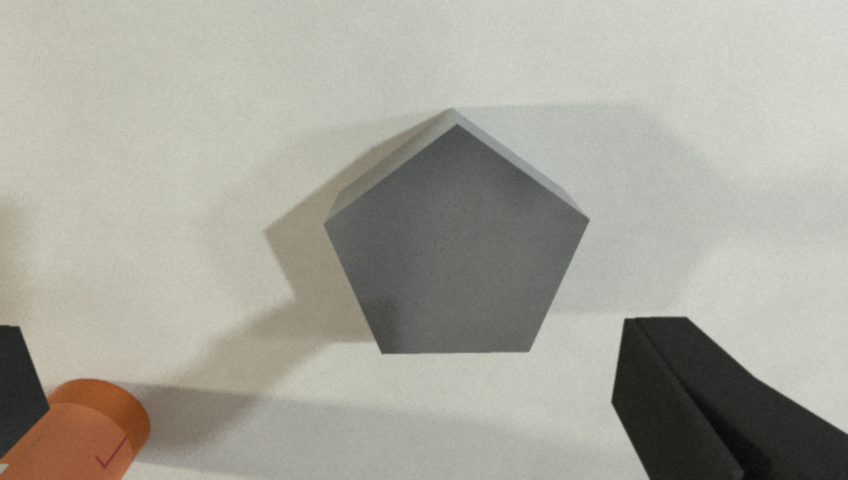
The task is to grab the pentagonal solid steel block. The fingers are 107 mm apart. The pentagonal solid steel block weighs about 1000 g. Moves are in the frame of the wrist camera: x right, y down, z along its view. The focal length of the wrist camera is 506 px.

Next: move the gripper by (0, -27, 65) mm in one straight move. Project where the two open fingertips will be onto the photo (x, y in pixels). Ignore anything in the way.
(196, 229) and (537, 224)

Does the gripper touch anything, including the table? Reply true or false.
true
